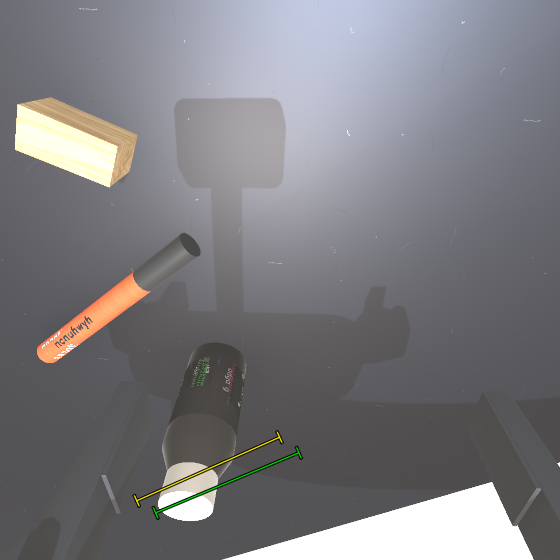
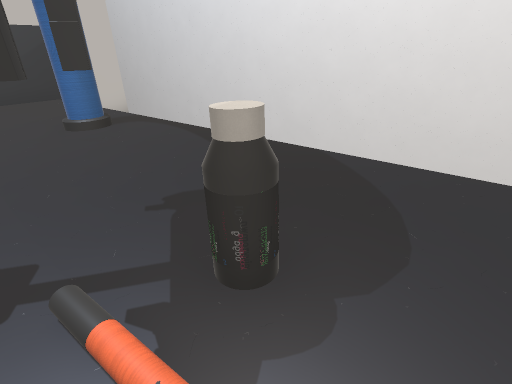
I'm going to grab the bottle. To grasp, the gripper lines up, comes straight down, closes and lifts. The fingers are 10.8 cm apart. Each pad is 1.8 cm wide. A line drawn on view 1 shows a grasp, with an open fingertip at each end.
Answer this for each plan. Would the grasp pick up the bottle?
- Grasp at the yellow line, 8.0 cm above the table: Yes
